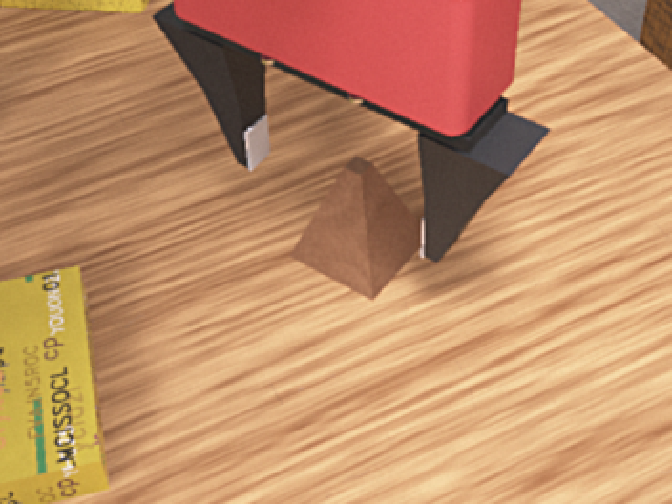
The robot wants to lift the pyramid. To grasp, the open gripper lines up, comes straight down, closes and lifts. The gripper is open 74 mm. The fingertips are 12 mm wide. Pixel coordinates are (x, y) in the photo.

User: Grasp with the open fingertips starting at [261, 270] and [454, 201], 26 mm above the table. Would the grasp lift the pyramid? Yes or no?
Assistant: No
